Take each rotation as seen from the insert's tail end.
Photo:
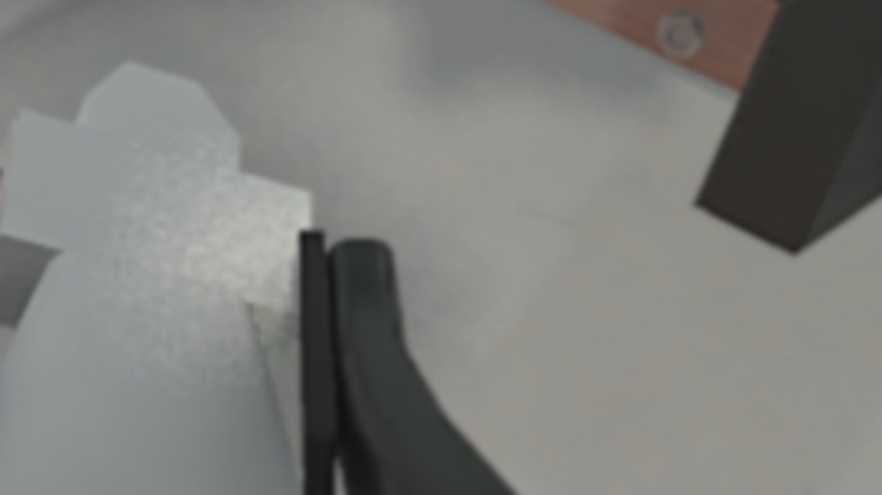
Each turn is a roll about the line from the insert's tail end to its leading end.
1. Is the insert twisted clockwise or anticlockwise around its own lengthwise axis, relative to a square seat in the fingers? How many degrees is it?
Clockwise, 22°
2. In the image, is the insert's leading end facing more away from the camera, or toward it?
Away
